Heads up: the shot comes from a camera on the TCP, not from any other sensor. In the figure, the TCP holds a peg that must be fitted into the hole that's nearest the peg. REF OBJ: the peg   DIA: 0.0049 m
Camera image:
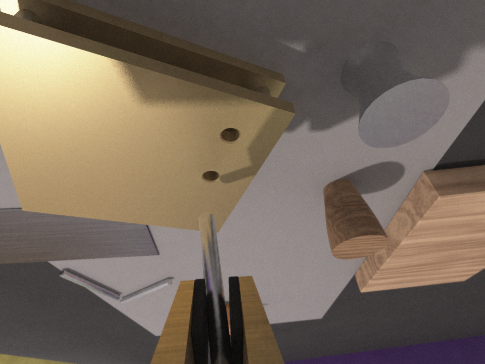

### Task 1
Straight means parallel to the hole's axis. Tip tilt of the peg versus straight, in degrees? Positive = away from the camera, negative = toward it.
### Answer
+3°

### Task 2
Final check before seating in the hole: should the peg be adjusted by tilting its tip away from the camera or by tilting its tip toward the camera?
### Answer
It should be adjusted by tilting its tip 3° toward the camera.

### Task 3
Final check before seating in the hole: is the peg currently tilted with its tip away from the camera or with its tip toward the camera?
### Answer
It is tilted with its tip 3° away from the camera.

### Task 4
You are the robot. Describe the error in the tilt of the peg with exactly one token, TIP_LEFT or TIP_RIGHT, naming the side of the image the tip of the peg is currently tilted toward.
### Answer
TIP_LEFT

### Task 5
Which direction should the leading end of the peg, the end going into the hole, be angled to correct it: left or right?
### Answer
right

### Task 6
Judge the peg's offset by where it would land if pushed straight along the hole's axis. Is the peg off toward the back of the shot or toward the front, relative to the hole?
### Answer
Toward the back

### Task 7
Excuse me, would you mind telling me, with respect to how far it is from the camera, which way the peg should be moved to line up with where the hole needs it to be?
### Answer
Nearer the camera

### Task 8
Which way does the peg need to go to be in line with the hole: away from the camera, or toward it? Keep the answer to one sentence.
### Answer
It needs to go toward the camera.

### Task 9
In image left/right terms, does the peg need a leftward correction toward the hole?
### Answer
No
